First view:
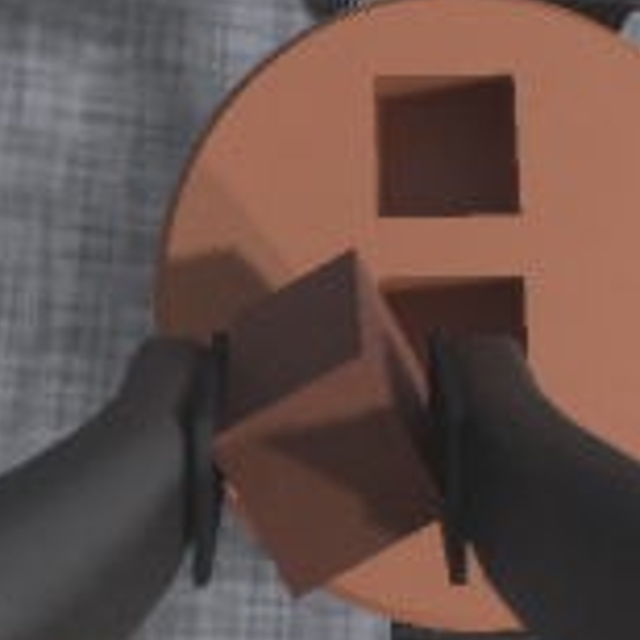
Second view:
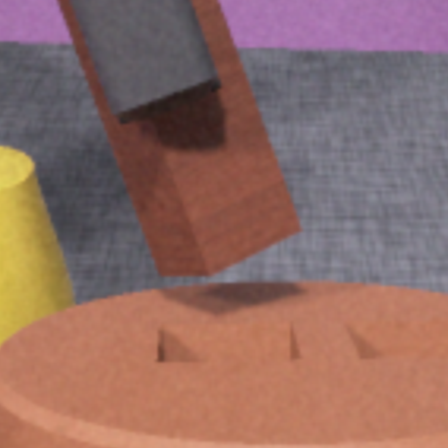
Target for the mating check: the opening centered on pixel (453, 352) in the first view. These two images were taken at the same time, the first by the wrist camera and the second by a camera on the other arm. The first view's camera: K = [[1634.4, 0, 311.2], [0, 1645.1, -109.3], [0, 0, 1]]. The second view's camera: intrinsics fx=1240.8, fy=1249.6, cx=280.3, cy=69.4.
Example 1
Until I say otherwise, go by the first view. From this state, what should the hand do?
Tilt the held block's back end 20° toward the top of the picture, pivoting on its tip. Twist it 29° clockwise, as seen from its back end. Move the held block 14.9 mm right. Then guide it straight in.

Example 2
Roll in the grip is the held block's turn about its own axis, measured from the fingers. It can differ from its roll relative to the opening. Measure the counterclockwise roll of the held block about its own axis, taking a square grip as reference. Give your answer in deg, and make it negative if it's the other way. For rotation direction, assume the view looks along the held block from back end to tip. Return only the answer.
29
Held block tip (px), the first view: (327, 340)
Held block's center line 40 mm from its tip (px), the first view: (328, 459)
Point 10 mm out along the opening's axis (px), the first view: (460, 344)
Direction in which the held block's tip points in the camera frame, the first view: [0.01, 0.01, 1.00]
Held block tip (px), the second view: (229, 253)
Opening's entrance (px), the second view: (227, 341)
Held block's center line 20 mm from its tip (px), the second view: (180, 118)
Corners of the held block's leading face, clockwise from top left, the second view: (159, 275), (247, 232), (302, 230), (210, 277)
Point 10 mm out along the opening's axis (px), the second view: (227, 263)
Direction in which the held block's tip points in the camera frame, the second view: [0.34, 0.94, 0.07]
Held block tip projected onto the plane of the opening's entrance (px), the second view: (230, 312)
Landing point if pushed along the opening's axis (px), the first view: (327, 347)

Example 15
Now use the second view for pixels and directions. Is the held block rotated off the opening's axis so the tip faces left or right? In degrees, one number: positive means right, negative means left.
20

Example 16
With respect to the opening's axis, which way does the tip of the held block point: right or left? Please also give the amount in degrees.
Right, 20°
